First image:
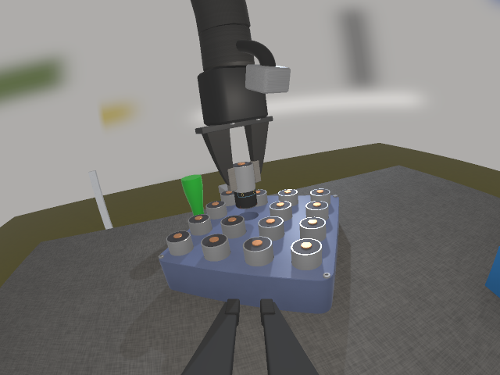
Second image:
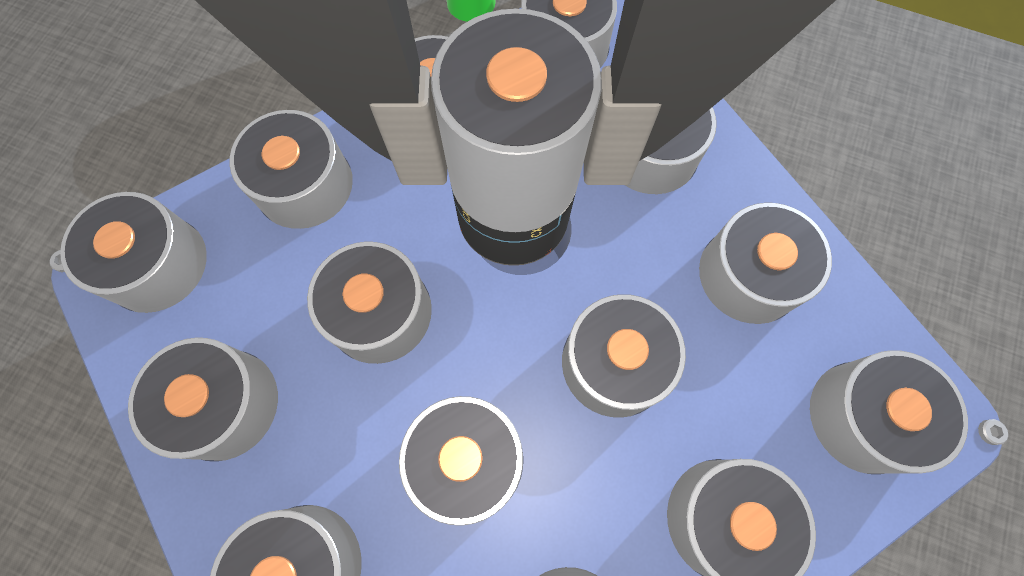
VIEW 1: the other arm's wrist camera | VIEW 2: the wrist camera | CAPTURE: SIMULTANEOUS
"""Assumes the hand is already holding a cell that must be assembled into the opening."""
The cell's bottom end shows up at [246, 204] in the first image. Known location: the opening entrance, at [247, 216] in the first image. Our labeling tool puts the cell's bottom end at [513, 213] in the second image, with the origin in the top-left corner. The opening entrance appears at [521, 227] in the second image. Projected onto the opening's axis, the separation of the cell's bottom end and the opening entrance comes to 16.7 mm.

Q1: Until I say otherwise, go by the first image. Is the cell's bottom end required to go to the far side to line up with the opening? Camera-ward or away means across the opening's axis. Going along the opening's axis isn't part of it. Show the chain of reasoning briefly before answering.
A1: The first image: tip at [246, 204], opening at [247, 216]
The second image: tip at [513, 213], opening at [521, 227]
Let g be the gap along the axis, d the offset away from the first image's camera, and s the offset to the right in the first image
s ≈ 0.4 mm
In the first image it looks 13.5 mm out along the axis: 0.91 g + 0.41 d = 13.5
In the second image it looks 3.2 mm out along the axis: 0.41 g + 0.77 d - 0.49 s = 3.2
Solving: g = 16.9 mm, d = -4.6 mm
=> yes
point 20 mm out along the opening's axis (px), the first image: [245, 201]
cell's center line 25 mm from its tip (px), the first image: [244, 185]
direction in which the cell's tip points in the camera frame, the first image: [0.11, 0.94, 0.31]
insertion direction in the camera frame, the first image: [0.13, 0.94, 0.30]
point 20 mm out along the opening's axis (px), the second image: [522, 192]
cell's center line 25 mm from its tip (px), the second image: [514, 160]
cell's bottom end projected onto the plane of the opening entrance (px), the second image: [513, 241]
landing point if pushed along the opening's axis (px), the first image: [248, 217]
